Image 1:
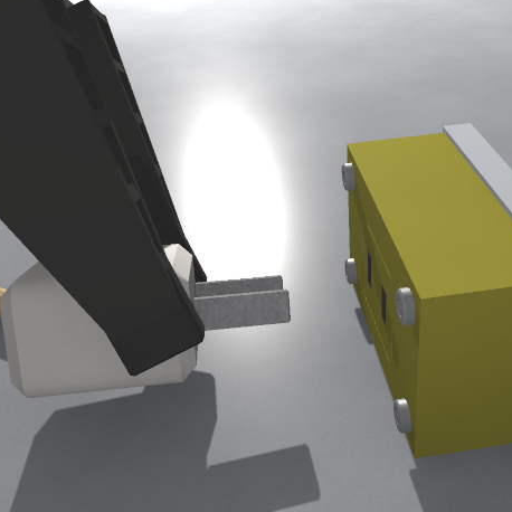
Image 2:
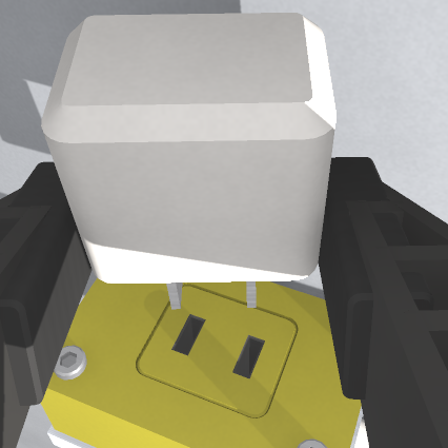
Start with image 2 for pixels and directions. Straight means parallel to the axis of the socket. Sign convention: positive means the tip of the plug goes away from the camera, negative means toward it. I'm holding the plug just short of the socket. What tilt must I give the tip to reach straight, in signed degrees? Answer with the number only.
-2

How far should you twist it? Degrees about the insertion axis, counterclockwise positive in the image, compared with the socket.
-22

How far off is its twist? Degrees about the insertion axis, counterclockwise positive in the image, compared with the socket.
+22

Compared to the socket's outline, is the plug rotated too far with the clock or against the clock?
against
